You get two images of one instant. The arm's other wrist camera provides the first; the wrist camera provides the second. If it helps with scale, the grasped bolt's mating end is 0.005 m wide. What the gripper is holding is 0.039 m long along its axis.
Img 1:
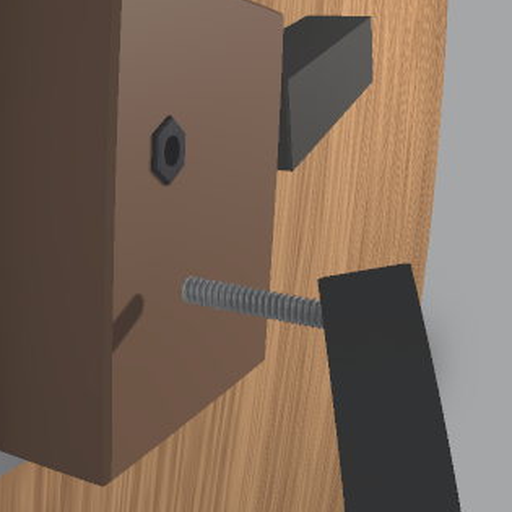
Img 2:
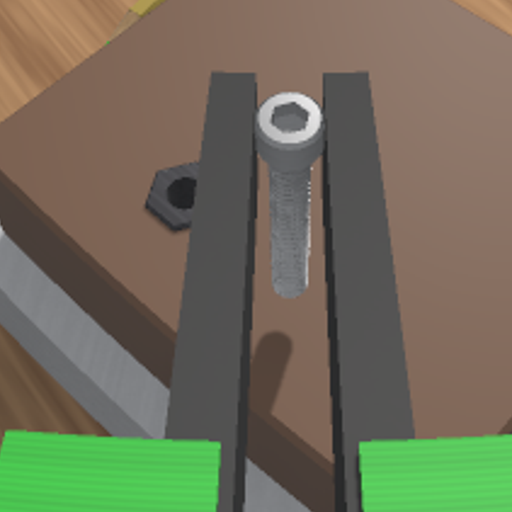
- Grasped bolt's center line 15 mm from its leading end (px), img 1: (265, 304)
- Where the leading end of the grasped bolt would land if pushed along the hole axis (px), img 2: (290, 301)
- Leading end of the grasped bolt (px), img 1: (187, 289)
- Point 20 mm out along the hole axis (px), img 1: (277, 158)
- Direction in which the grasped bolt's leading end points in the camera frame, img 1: [-0.89, -0.14, 0.43]
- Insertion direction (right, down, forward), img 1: [-0.89, -0.11, 0.44]
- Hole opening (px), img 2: (185, 193)
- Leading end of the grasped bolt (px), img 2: (289, 283)
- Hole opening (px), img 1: (172, 150)
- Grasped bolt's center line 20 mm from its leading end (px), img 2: (289, 209)

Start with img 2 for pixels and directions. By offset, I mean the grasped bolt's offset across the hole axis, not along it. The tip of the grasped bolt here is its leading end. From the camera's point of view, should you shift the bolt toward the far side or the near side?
The far side

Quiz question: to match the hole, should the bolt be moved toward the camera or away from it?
Away from it
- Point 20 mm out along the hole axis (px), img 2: (171, 115)
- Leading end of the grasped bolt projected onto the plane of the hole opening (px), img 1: (160, 284)
